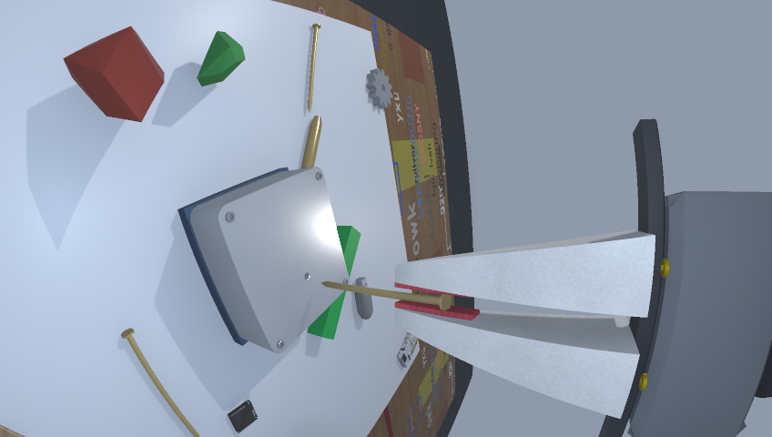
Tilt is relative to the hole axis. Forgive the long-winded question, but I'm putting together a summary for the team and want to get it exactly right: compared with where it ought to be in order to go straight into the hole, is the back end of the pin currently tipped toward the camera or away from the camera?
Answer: Toward
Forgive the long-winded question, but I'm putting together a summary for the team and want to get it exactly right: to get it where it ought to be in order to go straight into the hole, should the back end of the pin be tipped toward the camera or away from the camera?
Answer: Away
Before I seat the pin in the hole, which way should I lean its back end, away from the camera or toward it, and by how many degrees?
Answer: Away from the camera, by 15 degrees.
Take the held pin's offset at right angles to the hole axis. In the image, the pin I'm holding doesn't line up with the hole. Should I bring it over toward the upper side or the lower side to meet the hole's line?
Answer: upper
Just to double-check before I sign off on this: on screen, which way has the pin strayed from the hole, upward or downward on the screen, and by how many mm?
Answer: Downward, 2 mm
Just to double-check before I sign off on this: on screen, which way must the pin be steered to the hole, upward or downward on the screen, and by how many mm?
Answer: Upward, 2 mm
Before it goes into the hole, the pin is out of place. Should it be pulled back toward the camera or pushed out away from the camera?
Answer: Pulled back
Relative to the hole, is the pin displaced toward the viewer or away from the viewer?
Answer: Away from the viewer
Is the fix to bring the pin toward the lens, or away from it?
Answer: Toward the lens, 6 mm.
